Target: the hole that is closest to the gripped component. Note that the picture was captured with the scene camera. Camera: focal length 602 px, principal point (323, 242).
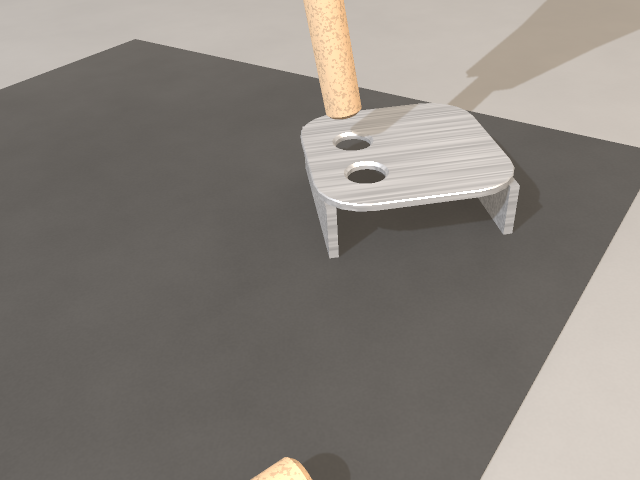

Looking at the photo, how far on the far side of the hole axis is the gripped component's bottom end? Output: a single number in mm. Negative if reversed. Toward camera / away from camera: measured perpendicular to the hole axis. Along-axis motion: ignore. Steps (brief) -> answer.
Leading end at (344, 113), hole at (352, 140)
Gap along the axis ≈ 10.7 mm
Pushed straight in, it lands at (345, 142)
Its miss has a component of 1.2 px closer to the camera
Scale that way ≈ 1.32 px/mm
Offset = 1.2 / 1.32 = 0.9 mm
Answer: -0.9
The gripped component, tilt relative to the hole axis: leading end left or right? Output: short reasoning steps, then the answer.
Leading end at (344, 113)
30 mm back along its center line: (327, 22)
If it were straight, that would be at (340, 22)
The difference has a component of 13.5 px left
At about 3.25 px/mm, that's 13.5 / 3.25 = 4.2 mm
Its upper end leans asin(4.2 / 30) = 8° that way, so its leading end points right
Answer: right
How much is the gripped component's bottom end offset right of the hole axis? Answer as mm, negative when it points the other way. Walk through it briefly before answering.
Leading end at (344, 113), hole at (352, 140)
Gap along the axis ≈ 10.7 mm
Pushed straight in, it lands at (345, 142)
Its miss has a component of 7.6 px left
Scale that way ≈ 2.89 px/mm
Offset = 7.6 / 2.89 = 2.6 mm
Answer: -2.6
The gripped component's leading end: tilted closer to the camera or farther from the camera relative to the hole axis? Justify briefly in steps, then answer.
Leading end at (344, 113)
30 mm back along its center line: (327, 22)
If it were straight, that would be at (340, 22)
The difference has a component of 1.5 px farther from the camera
At about 0.97 px/mm, that's 1.5 / 0.97 = 1.5 mm
Its upper end leans asin(1.5 / 30) = 3° that way, so its leading end points closer to the camera
Answer: closer
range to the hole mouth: 21.2 cm
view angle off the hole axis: 63 degrees
